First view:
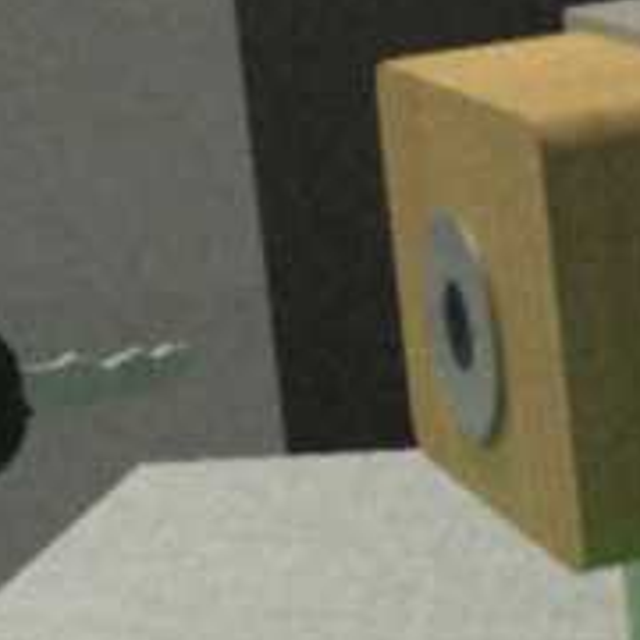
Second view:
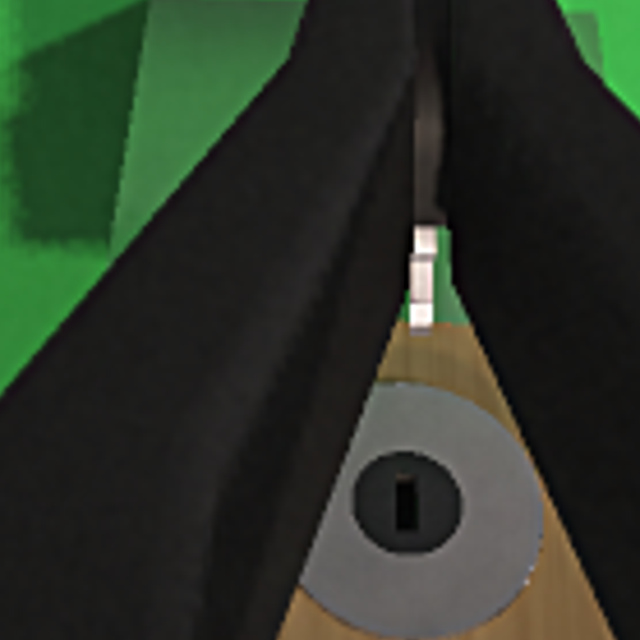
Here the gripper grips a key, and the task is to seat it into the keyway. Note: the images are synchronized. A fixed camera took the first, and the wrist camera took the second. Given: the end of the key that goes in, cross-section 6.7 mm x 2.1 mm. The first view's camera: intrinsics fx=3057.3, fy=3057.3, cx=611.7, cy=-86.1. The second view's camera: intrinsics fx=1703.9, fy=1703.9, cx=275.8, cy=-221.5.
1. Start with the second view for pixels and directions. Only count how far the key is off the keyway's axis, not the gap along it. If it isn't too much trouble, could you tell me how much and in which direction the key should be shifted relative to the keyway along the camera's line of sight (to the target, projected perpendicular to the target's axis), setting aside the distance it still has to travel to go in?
2.6 mm away from the camera

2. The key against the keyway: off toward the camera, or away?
toward the camera

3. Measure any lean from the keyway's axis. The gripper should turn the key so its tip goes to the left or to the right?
So the tip goes to the left.

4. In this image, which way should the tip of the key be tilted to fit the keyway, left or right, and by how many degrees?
Left, 2 degrees
